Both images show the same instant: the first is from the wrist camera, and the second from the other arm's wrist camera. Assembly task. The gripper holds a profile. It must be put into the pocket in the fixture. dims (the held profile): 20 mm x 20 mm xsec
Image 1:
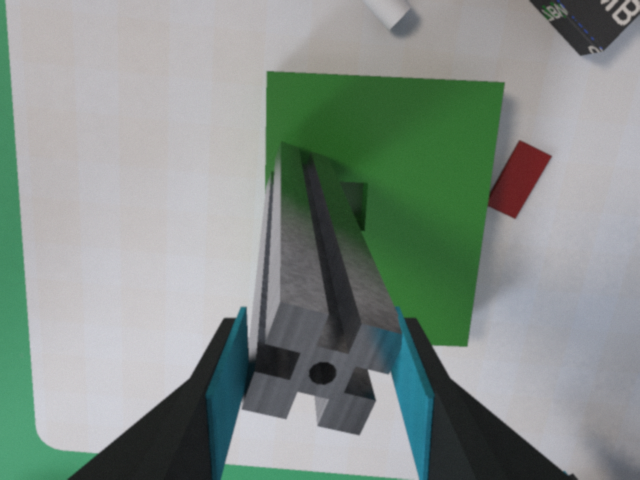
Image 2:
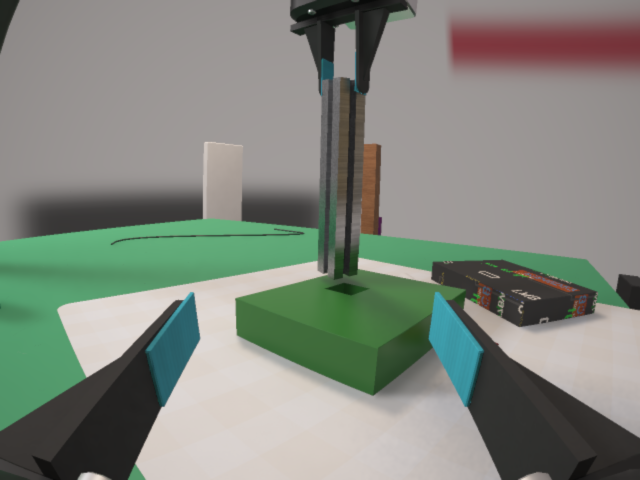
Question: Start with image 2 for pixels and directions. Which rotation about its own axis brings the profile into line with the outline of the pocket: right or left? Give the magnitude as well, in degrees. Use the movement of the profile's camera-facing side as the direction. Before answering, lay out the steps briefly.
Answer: Across its tip, its midline runs from [325, 275] to [348, 270]
Matched to the pocket, that would run from [328, 276] to [345, 269]
So it's rolled about 17° left
Answer: 17° right
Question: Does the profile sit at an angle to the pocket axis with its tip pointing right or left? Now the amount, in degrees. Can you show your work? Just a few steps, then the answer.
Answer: Tip at [337, 272]
50 mm back along its center line: [340, 201]
If it were straight, that would be at [340, 200]
The difference has a component of 0.4 px right
At about 1.5 px/mm, that's 0.4 / 1.5 = 0.3 mm
Its tail end leans asin(0.3 / 50) = 0° that way
Answer: 0°
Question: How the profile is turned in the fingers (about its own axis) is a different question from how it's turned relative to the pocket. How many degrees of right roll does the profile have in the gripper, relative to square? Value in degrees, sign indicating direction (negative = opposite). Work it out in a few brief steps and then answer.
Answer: Across its tip, its midline runs from [325, 275] to [348, 270]
Square in the fingers, that would run from [328, 276] to [345, 268]
So it's rolled about 19° left
Answer: -19
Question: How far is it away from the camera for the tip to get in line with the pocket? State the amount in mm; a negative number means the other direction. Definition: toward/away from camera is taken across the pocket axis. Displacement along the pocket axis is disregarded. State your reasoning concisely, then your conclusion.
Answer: Tip at [337, 272], pocket at [347, 288]
Gap along the axis ≈ 4.8 mm
Pushed straight in, it lands at [337, 279]
Its miss has a component of 8.9 px away from the camera
Scale that way ≈ 0.39 px/mm
Offset = 8.9 / 0.39 = 22.8 mm
Answer: -22.8
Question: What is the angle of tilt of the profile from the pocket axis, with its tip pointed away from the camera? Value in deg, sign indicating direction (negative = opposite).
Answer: 7
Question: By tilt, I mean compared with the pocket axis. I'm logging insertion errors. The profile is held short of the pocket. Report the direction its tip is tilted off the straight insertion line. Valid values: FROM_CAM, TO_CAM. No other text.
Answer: FROM_CAM
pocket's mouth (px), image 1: [341, 206]
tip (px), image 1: [296, 172]
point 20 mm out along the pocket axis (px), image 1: [344, 216]
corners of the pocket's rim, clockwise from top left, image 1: [318, 180], [368, 182], [364, 231], [316, 229]
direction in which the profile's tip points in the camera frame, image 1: [-0.08, -0.37, 0.93]
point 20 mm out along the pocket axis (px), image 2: [348, 258]
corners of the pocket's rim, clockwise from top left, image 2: [324, 288], [344, 282], [370, 288], [351, 295]
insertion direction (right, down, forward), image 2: [-0.03, 0.99, 0.16]
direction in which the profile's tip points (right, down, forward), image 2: [-0.02, 0.96, 0.28]
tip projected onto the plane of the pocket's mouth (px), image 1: [297, 170]
